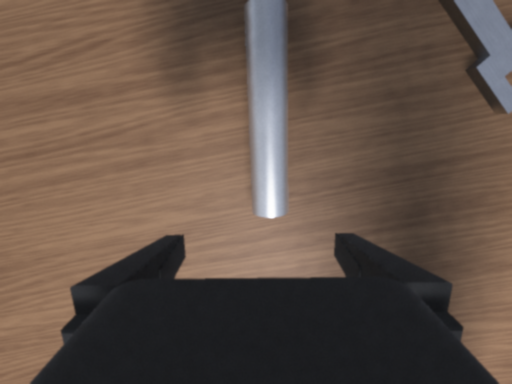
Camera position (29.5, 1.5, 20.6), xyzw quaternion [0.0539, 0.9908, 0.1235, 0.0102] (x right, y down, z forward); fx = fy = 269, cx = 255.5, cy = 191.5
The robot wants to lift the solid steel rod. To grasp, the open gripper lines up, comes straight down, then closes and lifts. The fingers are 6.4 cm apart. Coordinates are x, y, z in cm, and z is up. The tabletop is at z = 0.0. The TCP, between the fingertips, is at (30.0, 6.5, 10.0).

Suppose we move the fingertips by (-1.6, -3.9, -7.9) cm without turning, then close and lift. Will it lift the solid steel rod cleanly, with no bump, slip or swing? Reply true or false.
false

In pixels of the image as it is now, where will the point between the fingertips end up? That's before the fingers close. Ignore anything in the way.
(275, 138)
